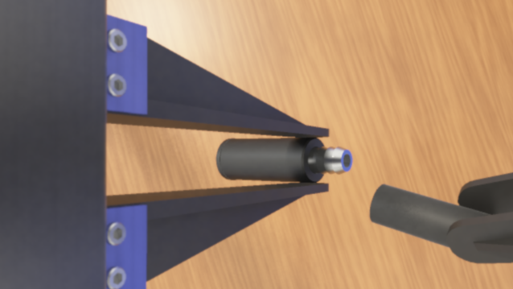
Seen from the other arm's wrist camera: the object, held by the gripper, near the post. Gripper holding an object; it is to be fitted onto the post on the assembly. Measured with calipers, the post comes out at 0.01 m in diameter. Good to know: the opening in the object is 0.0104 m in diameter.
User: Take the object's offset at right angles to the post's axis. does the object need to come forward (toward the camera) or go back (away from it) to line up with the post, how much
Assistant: back, 2 mm
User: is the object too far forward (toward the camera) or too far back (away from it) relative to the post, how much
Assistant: too far forward, 2 mm
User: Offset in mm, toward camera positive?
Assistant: 2 mm
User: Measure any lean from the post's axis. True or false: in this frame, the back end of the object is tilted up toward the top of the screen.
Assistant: False
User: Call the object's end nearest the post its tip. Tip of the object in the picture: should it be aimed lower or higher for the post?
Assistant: lower
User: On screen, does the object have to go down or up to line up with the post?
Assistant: Up
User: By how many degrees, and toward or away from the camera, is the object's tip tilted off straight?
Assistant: 6 degrees, toward the camera.
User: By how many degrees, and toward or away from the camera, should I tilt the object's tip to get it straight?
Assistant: 6 degrees, away from the camera.
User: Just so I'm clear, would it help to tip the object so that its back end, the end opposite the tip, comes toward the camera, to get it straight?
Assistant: Yes
